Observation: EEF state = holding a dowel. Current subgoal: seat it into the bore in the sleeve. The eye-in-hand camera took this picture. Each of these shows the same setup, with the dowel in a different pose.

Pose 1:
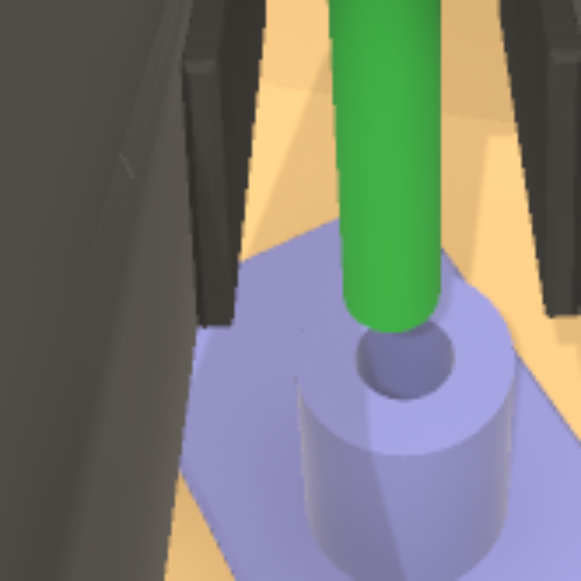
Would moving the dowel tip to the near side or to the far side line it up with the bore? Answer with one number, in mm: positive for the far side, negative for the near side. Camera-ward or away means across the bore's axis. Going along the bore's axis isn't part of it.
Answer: 1.7
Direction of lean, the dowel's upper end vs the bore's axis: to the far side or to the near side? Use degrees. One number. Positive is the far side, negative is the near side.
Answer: 0
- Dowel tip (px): [391, 291]
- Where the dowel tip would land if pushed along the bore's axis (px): [393, 375]

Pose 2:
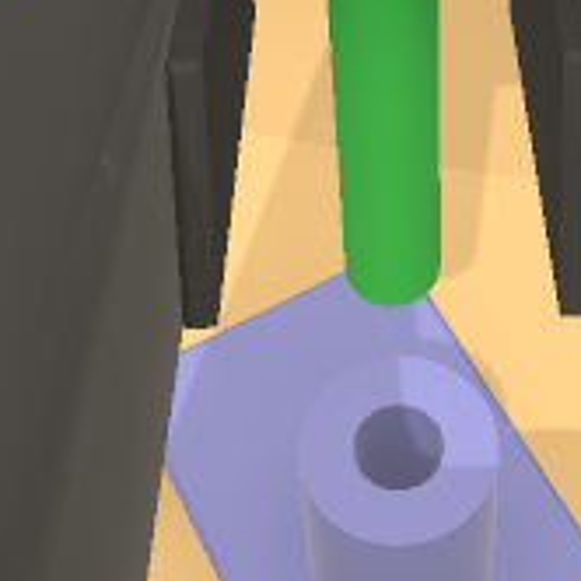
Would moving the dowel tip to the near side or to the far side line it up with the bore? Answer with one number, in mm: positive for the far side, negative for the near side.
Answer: 0.0
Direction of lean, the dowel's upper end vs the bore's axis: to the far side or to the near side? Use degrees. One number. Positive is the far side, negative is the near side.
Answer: 0
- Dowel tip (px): [392, 264]
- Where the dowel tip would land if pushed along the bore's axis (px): [397, 446]

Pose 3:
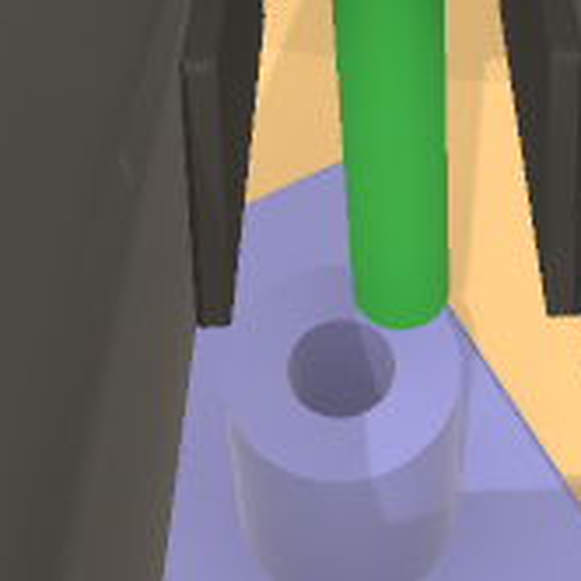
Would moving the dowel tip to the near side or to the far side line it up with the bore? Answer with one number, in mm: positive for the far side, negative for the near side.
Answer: -6.2
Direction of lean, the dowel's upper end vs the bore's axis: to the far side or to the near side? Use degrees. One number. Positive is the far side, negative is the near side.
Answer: 4
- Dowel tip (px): [401, 288]
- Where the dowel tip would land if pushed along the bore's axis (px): [401, 293]

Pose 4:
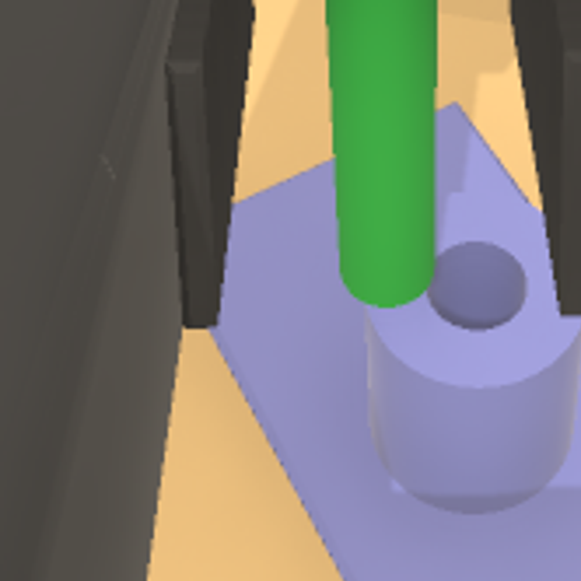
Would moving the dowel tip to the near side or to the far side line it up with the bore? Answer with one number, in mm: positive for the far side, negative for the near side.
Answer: 0.6
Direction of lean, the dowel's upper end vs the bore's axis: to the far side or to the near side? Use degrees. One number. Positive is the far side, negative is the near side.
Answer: 0
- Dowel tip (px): [387, 265]
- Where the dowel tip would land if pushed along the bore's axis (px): [387, 291]

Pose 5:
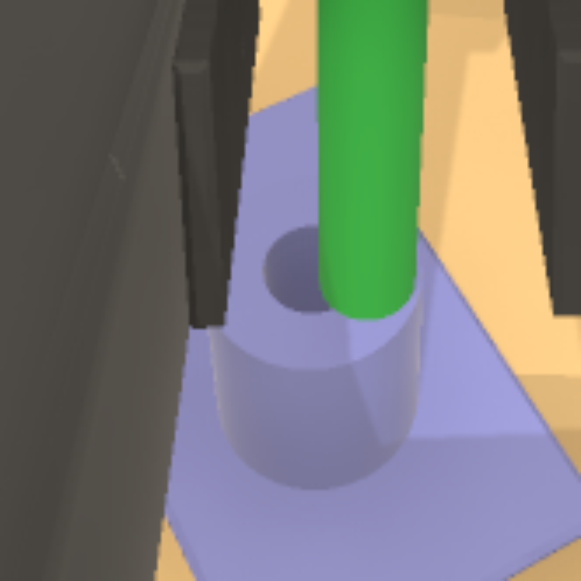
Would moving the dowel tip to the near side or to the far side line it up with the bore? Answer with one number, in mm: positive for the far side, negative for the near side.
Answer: 4.6
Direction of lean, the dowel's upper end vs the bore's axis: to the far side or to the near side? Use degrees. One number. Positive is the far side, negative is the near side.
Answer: 3
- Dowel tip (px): [367, 278]
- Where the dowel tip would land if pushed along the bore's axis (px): [367, 316]

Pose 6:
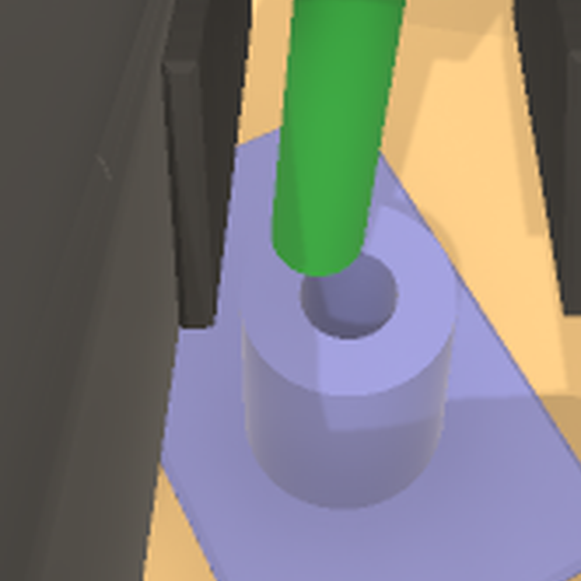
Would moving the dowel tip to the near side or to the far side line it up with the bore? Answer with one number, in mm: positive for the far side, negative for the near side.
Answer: -0.7
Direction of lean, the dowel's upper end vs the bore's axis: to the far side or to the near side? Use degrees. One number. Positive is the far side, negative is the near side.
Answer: -3
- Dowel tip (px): [317, 233]
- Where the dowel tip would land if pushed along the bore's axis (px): [316, 285]

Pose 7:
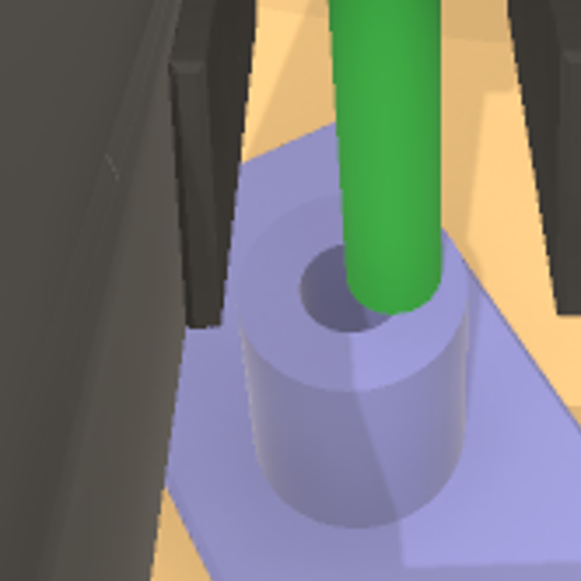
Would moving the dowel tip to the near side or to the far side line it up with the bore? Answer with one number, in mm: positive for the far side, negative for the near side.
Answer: -1.0
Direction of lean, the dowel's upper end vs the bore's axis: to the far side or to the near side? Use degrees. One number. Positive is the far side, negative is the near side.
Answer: -1
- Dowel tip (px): [394, 272]
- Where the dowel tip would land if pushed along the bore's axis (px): [394, 273]

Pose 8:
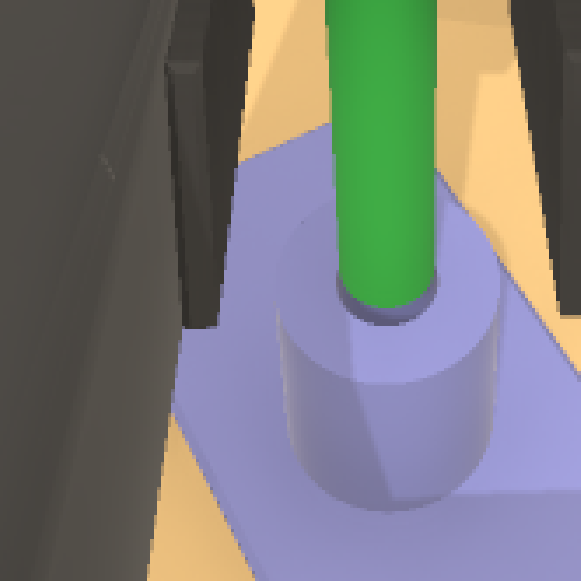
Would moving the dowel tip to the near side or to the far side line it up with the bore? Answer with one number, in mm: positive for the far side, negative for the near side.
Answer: 0.0
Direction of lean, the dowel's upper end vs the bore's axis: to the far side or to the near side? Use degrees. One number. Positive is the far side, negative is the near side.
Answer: 0
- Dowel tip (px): [387, 265]
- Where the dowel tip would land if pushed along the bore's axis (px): [387, 280]
